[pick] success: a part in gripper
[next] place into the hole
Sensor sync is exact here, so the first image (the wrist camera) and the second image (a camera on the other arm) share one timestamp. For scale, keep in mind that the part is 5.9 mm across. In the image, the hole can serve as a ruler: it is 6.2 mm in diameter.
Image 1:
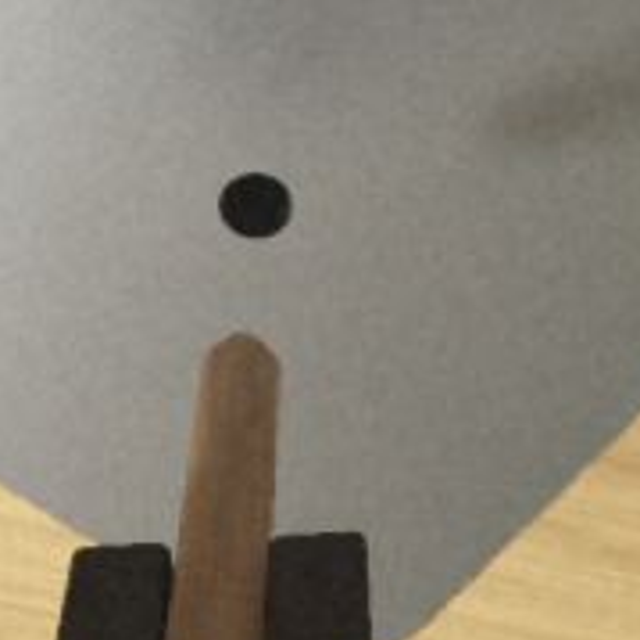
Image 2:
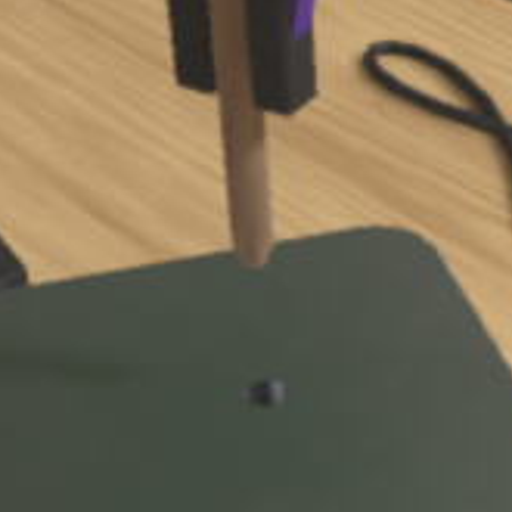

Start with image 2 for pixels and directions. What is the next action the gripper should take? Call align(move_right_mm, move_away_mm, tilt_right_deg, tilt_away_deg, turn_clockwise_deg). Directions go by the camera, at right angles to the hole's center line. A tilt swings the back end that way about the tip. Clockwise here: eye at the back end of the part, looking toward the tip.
align(-0.1, 0.1, 0, 0, 0)
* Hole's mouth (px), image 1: (256, 206)
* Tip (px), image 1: (242, 348)
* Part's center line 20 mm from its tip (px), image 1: (227, 509)
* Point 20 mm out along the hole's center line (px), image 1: (245, 329)
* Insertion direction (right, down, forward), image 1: [-0.09, -0.44, 0.89]
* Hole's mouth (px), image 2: (265, 393)
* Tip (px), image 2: (254, 262)
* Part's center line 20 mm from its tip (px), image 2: (243, 135)
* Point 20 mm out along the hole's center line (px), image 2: (255, 278)
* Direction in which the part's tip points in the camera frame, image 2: [-0.02, 0.76, 0.65]
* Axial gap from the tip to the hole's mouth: 23 mm
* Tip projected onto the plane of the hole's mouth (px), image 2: (266, 393)
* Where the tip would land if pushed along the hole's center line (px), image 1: (254, 206)
